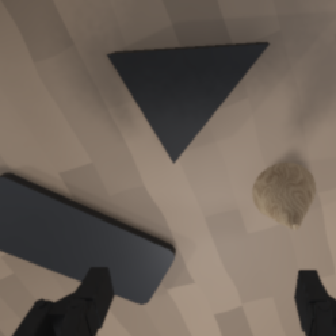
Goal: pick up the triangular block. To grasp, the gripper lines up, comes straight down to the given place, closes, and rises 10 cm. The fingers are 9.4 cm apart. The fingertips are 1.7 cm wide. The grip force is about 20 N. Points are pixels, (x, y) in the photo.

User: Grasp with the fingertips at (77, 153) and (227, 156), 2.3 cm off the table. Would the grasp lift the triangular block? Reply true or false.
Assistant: false
